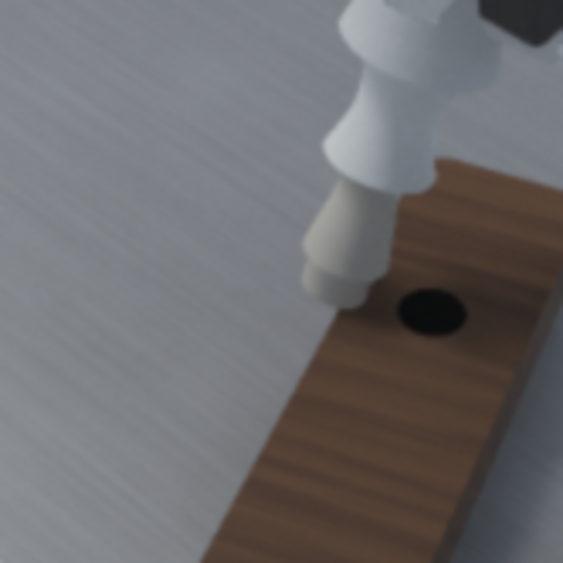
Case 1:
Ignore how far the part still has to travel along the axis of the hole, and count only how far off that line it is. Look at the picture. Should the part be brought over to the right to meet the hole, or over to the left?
right
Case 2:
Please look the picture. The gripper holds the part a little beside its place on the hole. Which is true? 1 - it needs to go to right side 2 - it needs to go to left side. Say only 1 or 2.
1
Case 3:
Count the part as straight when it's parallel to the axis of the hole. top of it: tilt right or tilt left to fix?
left
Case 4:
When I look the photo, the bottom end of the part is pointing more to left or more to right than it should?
left
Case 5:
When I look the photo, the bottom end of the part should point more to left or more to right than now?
right
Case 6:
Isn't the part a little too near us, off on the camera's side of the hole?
No
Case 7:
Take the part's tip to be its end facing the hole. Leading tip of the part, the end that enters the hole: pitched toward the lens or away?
Toward the lens
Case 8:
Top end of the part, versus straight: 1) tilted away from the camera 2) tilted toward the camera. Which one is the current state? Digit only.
1
